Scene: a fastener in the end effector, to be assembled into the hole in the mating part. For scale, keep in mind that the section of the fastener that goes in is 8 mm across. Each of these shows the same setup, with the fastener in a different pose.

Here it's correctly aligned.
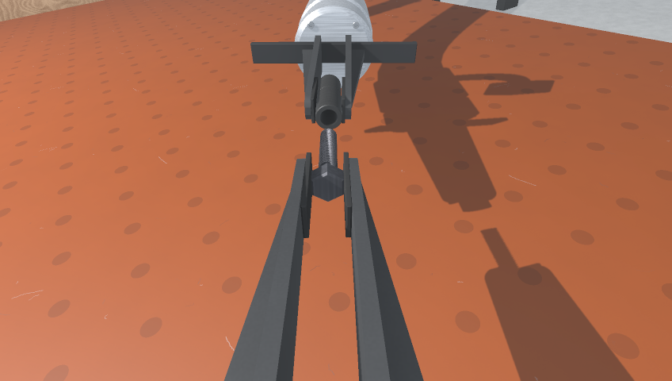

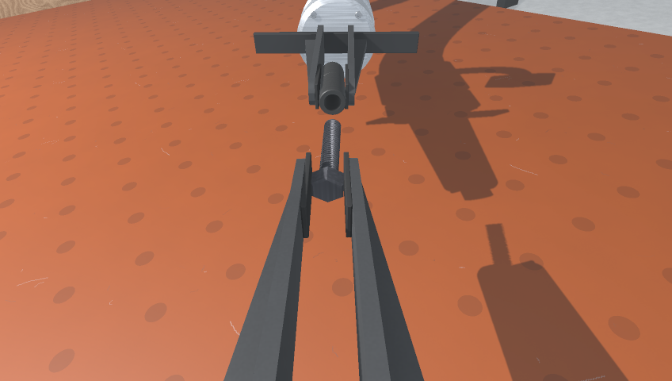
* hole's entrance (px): [332, 102]

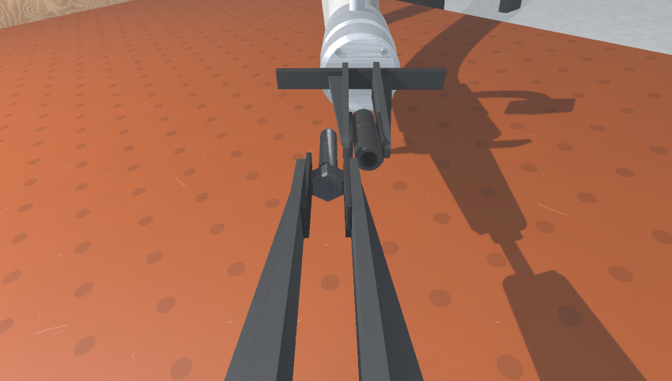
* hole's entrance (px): [369, 159]

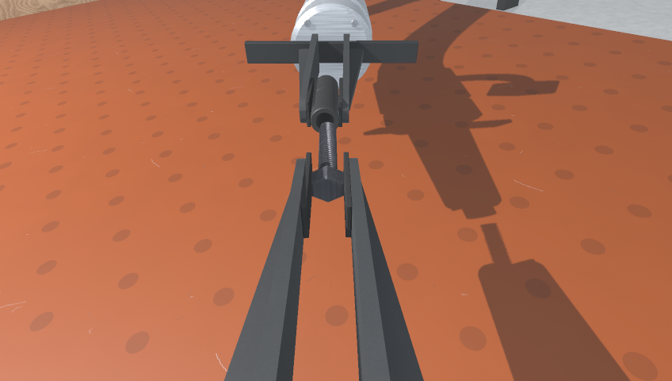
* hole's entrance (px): [324, 121]

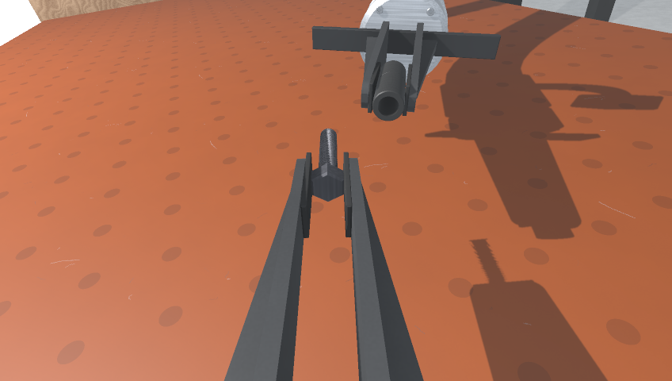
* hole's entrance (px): [388, 106]

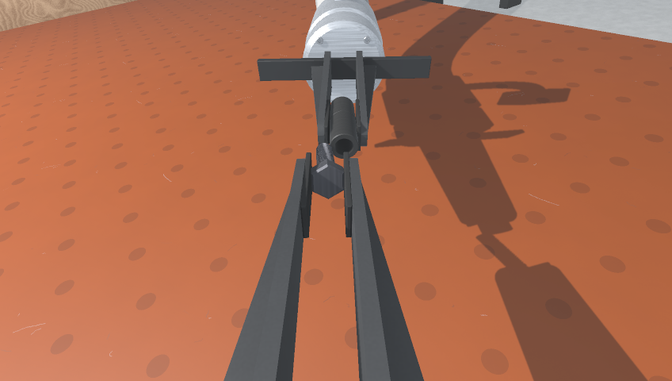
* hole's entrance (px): [344, 146]

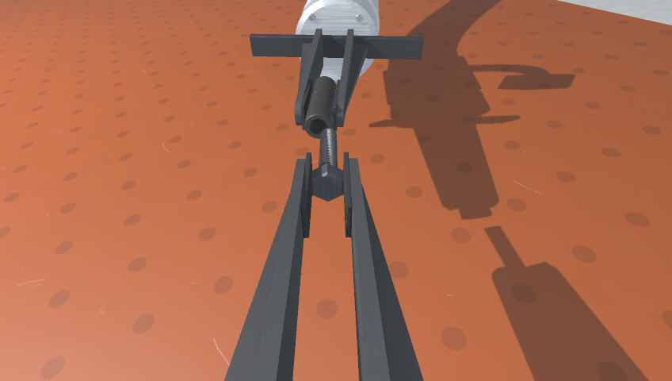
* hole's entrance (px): [318, 127]

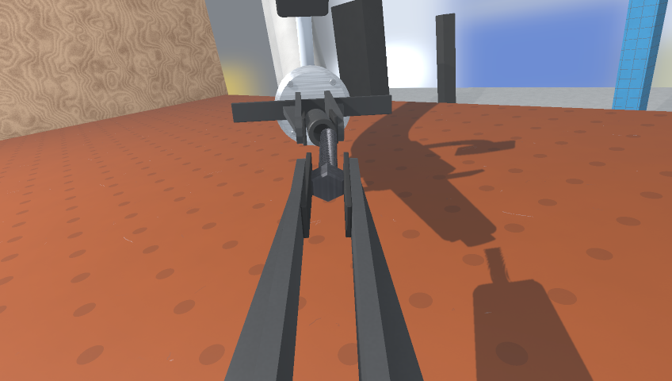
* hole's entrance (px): [322, 133]
